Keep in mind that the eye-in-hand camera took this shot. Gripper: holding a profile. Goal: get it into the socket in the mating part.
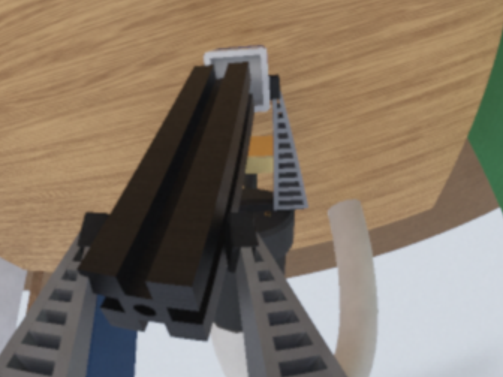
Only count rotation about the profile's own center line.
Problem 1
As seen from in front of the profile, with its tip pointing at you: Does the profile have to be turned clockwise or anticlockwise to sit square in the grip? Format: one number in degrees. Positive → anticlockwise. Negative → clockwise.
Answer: +12
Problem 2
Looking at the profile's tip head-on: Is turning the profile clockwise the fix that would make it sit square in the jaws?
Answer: No
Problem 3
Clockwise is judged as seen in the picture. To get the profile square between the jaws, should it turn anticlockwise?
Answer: No
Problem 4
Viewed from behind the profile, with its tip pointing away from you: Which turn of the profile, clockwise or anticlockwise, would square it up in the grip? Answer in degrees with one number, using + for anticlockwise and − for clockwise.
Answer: -12
